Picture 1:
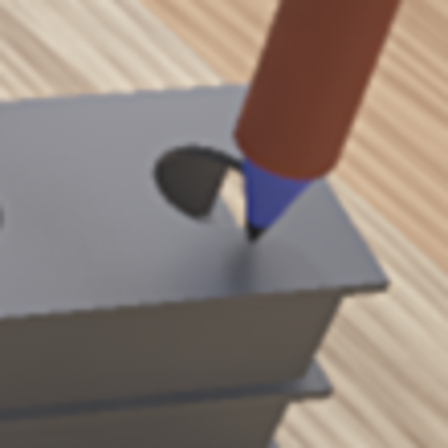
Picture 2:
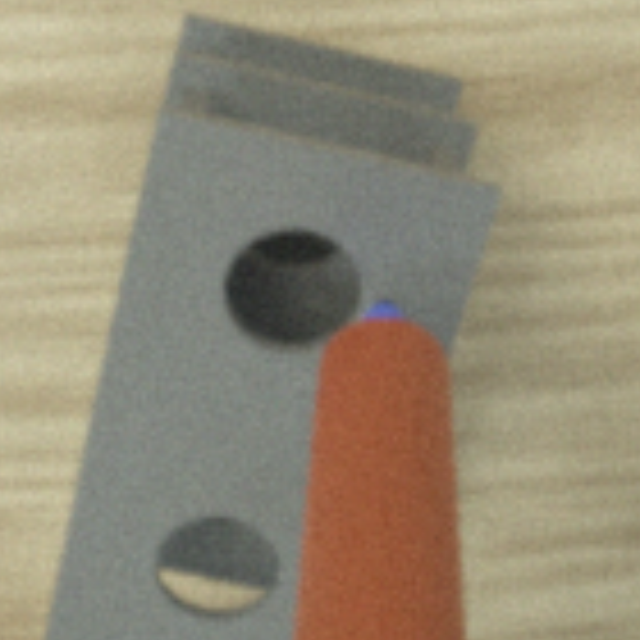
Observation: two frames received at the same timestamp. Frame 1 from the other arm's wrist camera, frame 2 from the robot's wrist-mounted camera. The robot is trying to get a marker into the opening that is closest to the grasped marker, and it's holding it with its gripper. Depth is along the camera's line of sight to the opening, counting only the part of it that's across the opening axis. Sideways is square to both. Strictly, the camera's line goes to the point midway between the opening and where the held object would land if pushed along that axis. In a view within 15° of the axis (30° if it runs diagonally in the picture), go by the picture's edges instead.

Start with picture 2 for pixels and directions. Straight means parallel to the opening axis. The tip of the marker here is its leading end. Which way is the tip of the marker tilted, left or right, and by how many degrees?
Right, 3.4 degrees
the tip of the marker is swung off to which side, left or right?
right
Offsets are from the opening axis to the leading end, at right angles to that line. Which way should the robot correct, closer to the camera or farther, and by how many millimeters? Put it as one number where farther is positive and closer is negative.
-2 mm
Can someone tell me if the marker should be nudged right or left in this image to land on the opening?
It should be nudged left.
